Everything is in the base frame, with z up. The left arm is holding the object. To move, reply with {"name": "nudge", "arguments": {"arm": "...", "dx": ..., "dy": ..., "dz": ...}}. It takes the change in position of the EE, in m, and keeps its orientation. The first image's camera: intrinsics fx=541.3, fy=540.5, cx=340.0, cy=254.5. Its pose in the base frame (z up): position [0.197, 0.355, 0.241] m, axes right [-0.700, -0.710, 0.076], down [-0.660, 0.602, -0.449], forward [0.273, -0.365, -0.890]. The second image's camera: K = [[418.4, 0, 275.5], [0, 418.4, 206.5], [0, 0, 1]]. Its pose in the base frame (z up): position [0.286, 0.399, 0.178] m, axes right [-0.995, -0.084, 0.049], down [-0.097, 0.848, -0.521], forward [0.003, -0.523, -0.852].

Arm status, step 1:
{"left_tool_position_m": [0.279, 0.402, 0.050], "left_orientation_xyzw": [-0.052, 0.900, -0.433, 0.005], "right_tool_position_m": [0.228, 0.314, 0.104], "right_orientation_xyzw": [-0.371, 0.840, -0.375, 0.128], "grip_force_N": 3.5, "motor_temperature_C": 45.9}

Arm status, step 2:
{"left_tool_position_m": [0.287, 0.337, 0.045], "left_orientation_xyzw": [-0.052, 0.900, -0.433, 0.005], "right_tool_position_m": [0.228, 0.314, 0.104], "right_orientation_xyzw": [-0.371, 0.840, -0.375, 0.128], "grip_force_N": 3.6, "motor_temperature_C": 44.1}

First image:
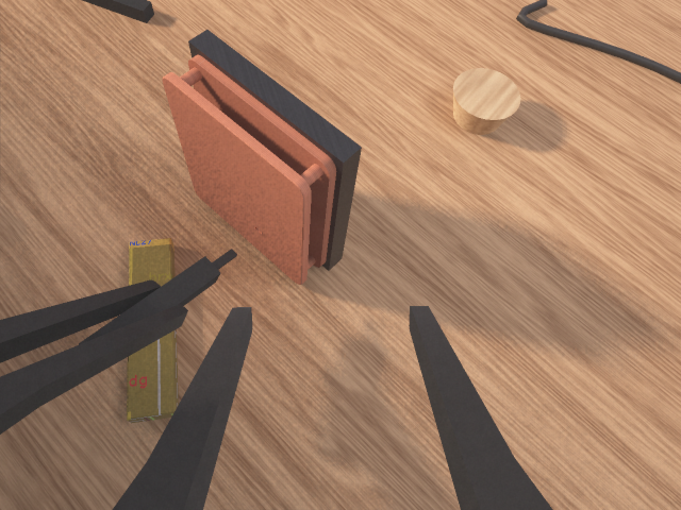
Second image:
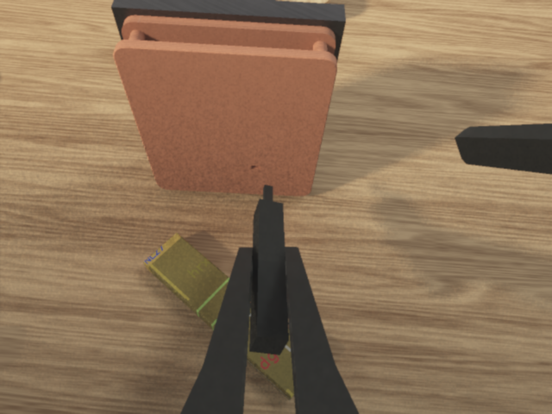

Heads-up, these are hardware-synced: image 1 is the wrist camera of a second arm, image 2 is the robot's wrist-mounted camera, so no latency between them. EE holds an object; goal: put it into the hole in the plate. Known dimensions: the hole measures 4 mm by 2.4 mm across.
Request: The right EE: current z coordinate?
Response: 0.104
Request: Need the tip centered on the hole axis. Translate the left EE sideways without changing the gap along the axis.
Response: {"name": "nudge", "arguments": {"arm": "left", "dx": 0.006, "dy": 0.000, "dz": -0.012}}
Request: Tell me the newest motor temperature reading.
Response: 44.1 C
